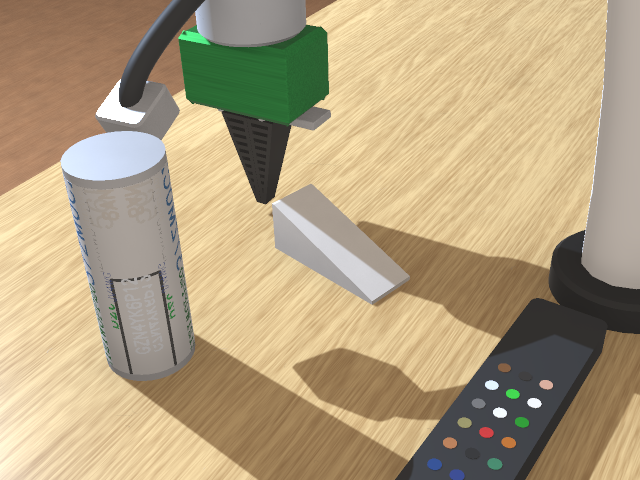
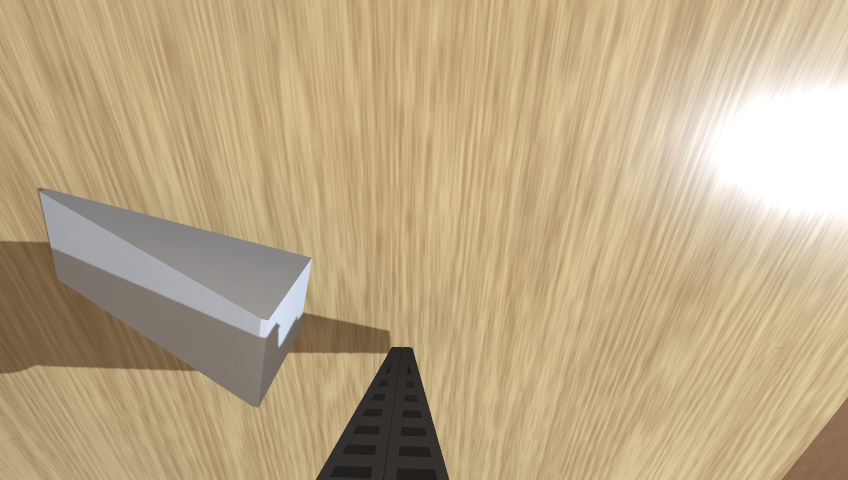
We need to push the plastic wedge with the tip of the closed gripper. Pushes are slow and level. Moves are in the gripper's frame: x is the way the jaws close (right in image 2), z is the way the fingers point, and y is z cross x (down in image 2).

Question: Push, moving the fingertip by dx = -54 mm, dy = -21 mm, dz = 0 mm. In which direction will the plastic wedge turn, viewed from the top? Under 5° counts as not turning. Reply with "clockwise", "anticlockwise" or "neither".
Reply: neither

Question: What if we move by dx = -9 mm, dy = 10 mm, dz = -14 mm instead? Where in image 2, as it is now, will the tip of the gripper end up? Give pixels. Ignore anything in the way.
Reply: [374, 404]
